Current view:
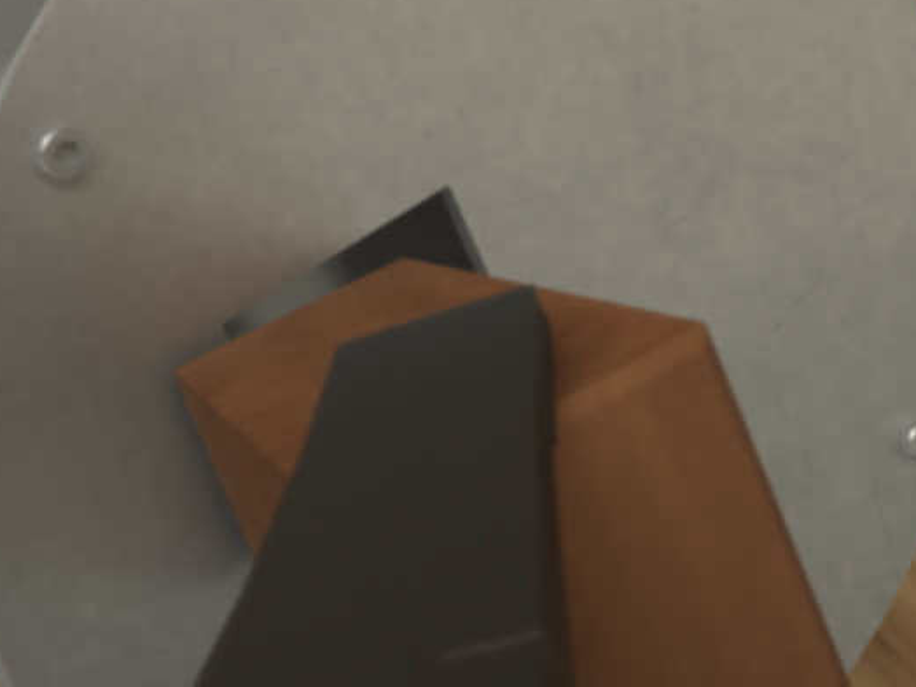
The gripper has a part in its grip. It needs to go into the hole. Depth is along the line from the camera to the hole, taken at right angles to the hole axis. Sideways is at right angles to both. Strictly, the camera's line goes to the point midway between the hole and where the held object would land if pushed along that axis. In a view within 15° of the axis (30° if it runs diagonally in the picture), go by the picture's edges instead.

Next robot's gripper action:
Tilt the part's rear end 10.6° away from the camera, pivoting on its leading end. Roll it 4.7° counterclockwise, as seen from its rear end. Shift the part 8.4 mm up in the image and 5.6 mm away from the camera. Then slide it straight in.
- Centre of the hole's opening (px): (394, 367)
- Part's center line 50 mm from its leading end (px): (495, 530)
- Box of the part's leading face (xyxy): [185, 271, 479, 584]
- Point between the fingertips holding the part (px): (519, 532)
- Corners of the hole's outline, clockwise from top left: (221, 324), (448, 184), (547, 405), (338, 556)
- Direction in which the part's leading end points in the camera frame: [-0.36, 0.06, 0.93]
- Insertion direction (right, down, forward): [-0.51, -0.02, 0.86]
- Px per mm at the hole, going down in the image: 8.9
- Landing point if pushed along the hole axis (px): (321, 415)
